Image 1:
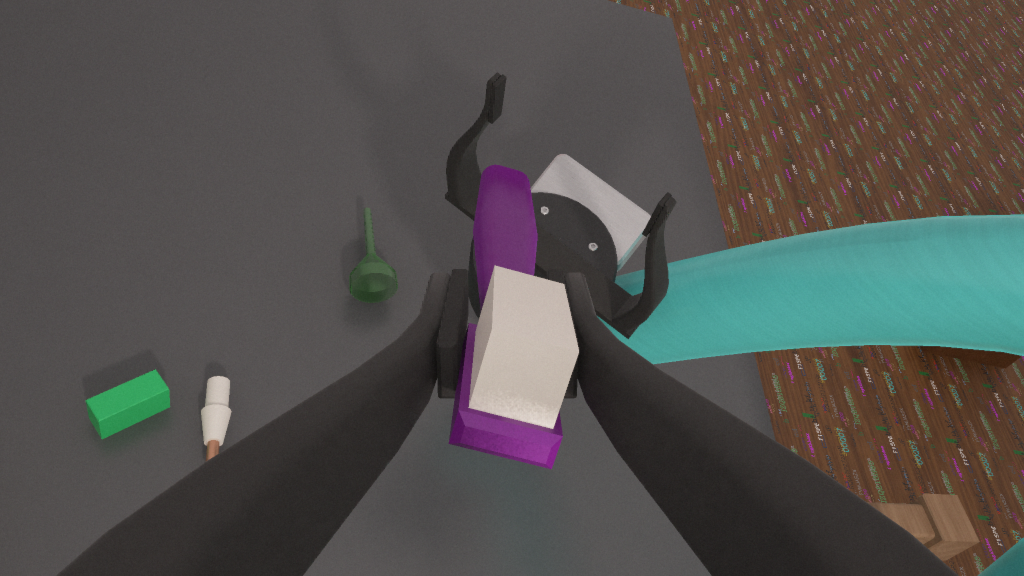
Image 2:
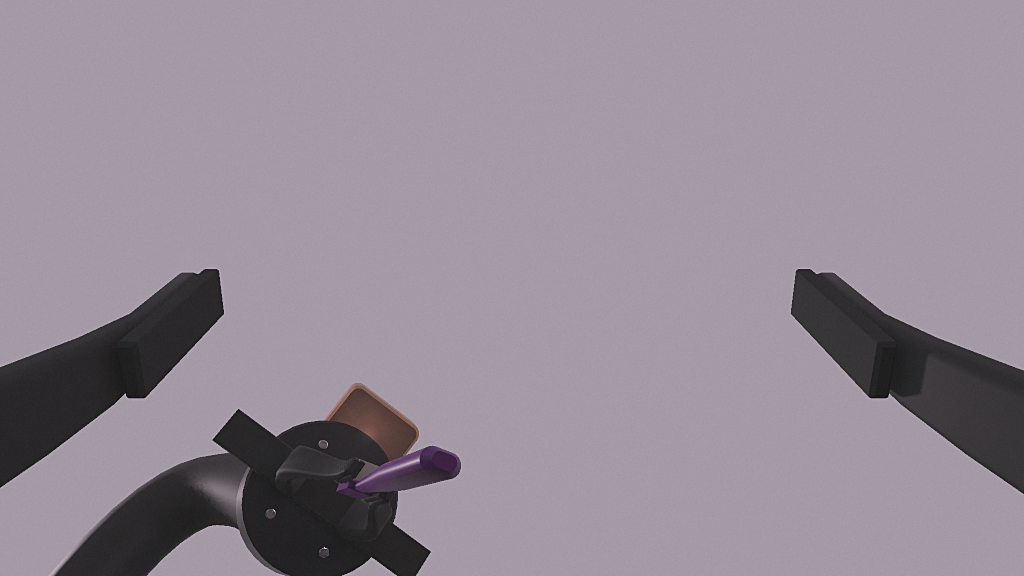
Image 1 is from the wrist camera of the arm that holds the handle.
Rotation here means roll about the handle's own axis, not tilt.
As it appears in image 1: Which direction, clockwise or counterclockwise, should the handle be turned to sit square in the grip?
Counterclockwise

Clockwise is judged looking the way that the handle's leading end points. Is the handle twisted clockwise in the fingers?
Yes

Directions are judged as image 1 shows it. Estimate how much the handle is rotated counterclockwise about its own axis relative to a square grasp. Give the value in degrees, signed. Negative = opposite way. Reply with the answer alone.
-16

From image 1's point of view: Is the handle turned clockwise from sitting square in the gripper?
Yes
